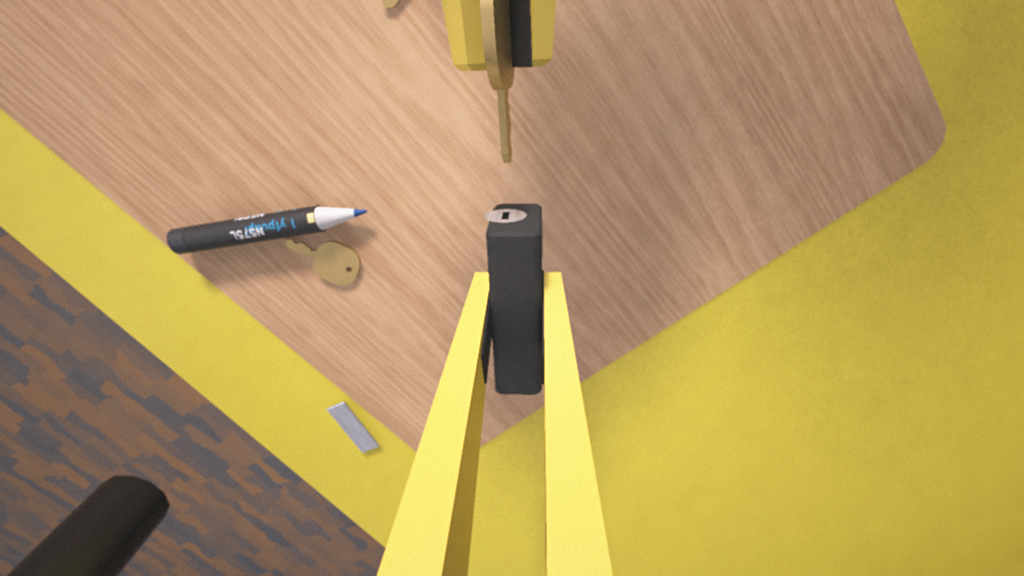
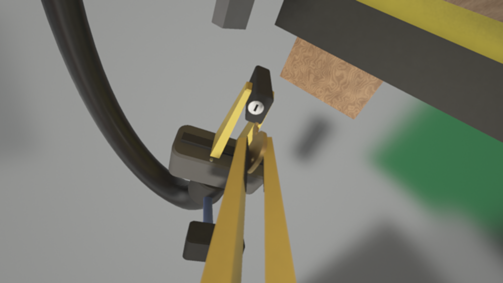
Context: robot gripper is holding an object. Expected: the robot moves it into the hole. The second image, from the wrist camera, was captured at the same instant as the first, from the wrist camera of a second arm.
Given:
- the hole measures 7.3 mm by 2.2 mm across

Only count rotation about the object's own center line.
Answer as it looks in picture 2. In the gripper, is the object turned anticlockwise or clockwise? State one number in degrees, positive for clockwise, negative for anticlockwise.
32

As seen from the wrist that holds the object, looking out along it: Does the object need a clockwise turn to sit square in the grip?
No

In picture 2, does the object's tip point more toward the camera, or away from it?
Away
